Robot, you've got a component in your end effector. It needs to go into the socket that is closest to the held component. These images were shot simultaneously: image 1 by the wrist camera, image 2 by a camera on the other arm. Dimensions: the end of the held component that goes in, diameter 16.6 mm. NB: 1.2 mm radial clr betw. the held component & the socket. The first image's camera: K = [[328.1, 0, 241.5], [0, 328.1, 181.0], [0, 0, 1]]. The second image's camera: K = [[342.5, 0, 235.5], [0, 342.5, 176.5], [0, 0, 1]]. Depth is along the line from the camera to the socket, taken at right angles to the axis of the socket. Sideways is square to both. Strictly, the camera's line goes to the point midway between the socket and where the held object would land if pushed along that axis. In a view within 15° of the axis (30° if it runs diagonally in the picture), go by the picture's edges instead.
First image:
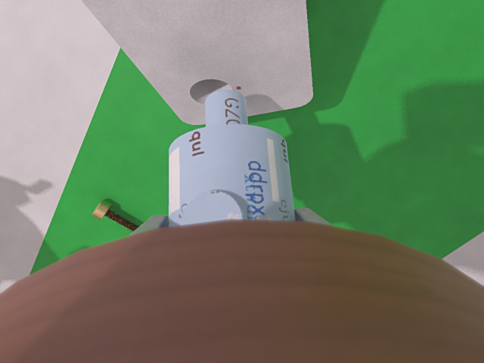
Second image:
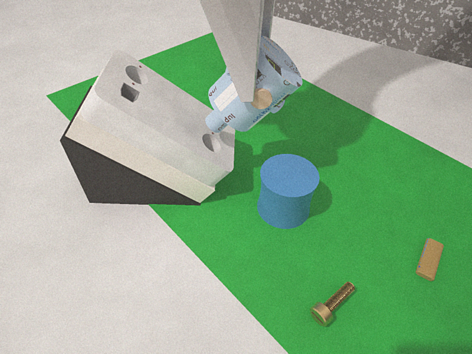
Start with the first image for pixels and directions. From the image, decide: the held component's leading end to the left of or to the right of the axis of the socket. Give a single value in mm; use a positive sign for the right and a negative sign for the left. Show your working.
Leading end at [225, 101], socket at [211, 92]
Gap along the axis ≈ 10.5 mm
Pushed straight in, it lands at [224, 79]
Its miss has a component of 13.6 px to the right
Scale that way ≈ 2.34 px/mm
Offset = 13.6 / 2.34 = 5.8 mm
Answer: 5.8

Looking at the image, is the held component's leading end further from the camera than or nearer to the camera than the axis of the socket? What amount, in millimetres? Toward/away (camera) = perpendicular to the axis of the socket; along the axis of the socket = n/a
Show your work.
The first image: leading end at [225, 101], socket at [211, 92]
The second image: leading end at [212, 124], socket at [211, 142]
Let g be the gap along the axis, d the offset away from the first image's camera, and s the offset to the right in the first image
s ≈ 5.8 mm
In the first image it looks 3.2 mm out along the axis: 0.81 g + 0.58 d - 0.01 s = 3.2
In the second image it looks -9.9 mm across the axis (down is positive): 0.99 d - 0.15 s = -9.9
Solving: g = 10.6 mm, d = -9.1 mm
Answer: 9.1 mm nearer

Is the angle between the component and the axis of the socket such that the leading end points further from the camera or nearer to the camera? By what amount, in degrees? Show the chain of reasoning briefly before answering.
If it were straight, the component would be seen about 56° from end-on
It's seen about 58° from end-on
Its rear end leans 58 - 56 = 2° further from the camera, so its leading end points nearer to the camera
Answer: 2 degrees nearer
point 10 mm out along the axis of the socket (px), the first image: [212, 112]
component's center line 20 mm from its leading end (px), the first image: [228, 146]
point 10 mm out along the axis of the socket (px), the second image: [218, 135]
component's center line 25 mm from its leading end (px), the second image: [232, 106]
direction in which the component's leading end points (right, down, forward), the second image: [-0.66, 0.50, 0.56]
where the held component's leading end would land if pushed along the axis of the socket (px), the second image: [205, 132]

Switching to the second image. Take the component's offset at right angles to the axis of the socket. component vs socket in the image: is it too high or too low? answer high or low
high

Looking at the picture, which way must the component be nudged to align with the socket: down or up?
Down

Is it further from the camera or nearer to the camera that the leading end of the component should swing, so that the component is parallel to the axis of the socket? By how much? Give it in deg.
1 degree further

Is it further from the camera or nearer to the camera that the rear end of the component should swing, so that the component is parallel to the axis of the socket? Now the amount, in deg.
1 degree nearer
